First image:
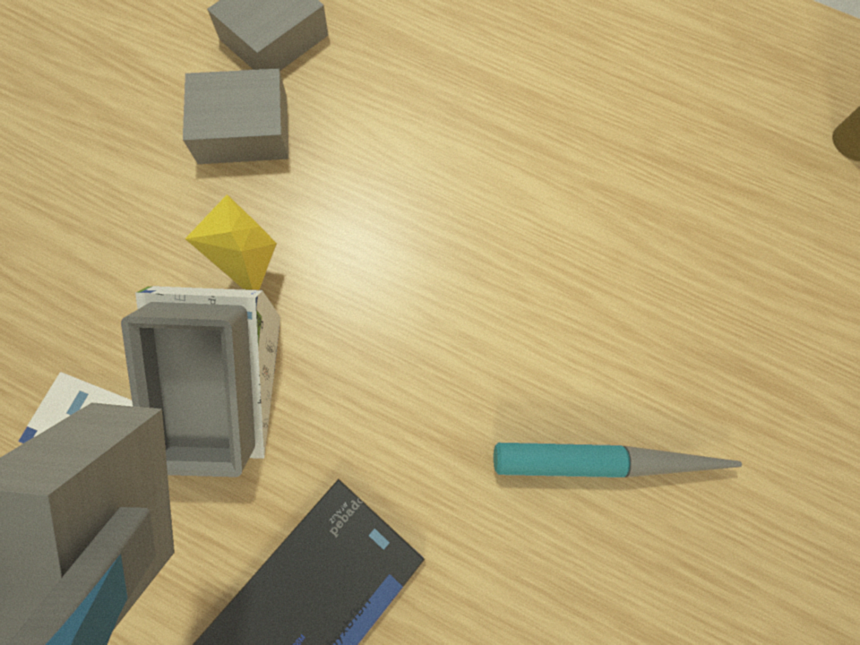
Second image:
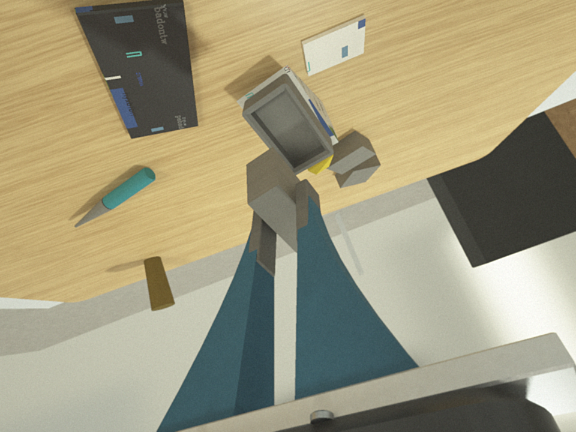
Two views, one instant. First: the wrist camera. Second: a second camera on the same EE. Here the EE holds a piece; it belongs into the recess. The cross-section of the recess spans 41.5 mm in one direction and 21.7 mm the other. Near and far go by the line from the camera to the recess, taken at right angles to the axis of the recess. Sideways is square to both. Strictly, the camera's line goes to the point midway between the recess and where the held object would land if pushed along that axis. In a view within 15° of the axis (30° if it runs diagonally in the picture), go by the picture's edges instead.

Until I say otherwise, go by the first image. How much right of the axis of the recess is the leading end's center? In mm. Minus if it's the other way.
3.5

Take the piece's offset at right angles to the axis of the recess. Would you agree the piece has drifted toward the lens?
Yes

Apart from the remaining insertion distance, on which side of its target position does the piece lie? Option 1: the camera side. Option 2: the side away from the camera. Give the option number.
1

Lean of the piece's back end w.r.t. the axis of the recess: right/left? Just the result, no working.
left

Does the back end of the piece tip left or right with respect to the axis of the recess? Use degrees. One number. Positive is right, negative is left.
-6

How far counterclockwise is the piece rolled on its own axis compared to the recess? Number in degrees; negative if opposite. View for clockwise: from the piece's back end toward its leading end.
-1
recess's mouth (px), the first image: [184, 401]
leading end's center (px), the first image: [135, 480]
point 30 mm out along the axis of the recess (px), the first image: [129, 461]
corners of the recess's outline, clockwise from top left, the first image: [135, 329], [218, 332], [228, 466], [153, 463]
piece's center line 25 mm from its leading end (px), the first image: [42, 564]
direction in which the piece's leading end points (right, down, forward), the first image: [0.08, -0.28, 0.96]
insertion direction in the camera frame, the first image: [-0.02, -0.32, 0.95]
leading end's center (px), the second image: [281, 181]
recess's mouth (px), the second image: [289, 134]
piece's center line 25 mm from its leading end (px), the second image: [286, 214]
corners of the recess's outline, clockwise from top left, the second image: [250, 115], [284, 92], [326, 151], [294, 170]
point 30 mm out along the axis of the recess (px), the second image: [289, 164]
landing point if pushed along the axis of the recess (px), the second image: [282, 140]
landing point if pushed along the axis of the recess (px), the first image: [203, 398]

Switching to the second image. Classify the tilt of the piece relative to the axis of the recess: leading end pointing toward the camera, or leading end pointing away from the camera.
away
